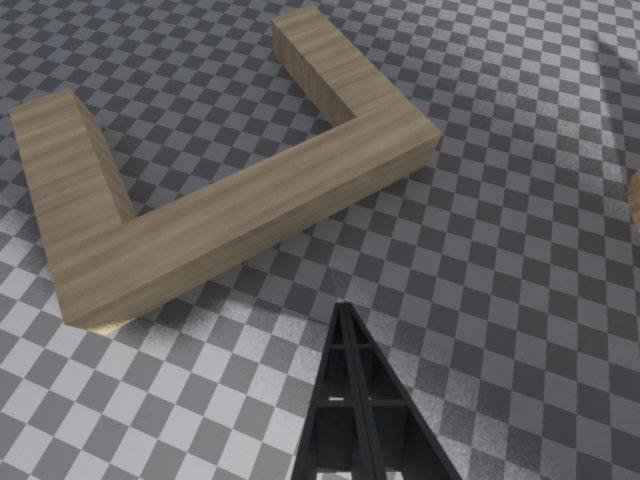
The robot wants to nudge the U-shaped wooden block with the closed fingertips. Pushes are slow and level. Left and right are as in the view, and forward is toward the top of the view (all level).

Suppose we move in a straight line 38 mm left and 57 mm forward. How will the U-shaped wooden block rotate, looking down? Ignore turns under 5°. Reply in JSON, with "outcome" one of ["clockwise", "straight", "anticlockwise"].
{"outcome": "straight"}

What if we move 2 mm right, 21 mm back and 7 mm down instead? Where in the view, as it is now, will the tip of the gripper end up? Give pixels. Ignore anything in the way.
[347, 378]
